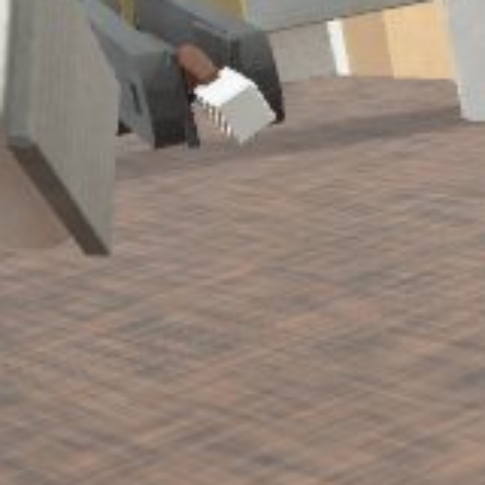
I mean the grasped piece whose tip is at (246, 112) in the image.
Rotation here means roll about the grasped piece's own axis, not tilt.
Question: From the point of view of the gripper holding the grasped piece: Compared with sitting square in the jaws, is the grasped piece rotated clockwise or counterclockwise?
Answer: clockwise

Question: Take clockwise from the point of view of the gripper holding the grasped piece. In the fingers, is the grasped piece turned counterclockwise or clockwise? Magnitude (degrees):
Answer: 22° clockwise

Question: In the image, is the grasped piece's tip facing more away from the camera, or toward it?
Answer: toward

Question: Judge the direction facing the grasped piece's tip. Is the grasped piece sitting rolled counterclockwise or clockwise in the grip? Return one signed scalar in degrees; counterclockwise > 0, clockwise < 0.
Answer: 22

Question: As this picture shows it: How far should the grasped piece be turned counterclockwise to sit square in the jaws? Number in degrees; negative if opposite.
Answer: -22
